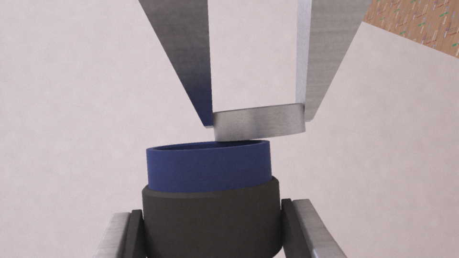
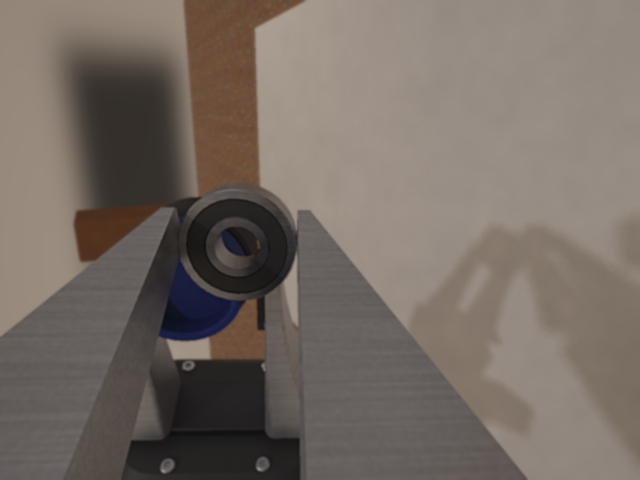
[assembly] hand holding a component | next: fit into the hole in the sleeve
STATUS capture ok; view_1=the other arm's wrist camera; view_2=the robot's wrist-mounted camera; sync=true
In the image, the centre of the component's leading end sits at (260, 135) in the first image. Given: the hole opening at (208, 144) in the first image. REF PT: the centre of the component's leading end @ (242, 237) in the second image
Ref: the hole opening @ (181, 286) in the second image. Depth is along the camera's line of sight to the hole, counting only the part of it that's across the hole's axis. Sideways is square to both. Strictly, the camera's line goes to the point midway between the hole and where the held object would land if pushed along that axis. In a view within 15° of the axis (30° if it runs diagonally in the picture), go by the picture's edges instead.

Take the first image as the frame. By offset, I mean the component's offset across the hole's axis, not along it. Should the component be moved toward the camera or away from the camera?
toward the camera

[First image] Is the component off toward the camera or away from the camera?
away from the camera

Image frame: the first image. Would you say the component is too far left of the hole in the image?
No

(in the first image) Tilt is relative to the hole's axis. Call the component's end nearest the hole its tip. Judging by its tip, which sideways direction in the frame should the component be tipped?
Left

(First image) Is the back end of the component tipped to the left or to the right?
left

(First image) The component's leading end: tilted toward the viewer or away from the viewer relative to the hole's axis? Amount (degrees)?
away, 0.3°
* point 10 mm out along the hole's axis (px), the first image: (205, 100)
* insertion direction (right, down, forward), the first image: [0.06, 1.00, 0.03]
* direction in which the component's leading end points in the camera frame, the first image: [0.11, 0.99, 0.03]
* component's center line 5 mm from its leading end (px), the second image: (238, 244)
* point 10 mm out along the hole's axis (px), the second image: (169, 307)
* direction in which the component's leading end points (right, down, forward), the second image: [-0.04, -0.32, 0.95]
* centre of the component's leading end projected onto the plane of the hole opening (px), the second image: (242, 236)
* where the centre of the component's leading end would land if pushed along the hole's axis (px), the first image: (260, 138)

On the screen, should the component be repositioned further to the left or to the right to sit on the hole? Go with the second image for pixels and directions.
It should be repositioned further to the left.

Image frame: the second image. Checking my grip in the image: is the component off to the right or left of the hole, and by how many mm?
Right, 7.0 mm
